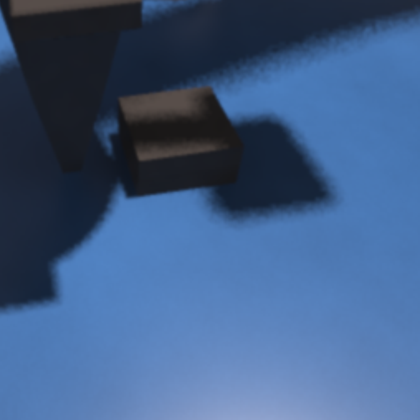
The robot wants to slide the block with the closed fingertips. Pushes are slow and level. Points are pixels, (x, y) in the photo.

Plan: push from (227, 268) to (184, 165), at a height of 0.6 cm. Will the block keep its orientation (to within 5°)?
Yes.
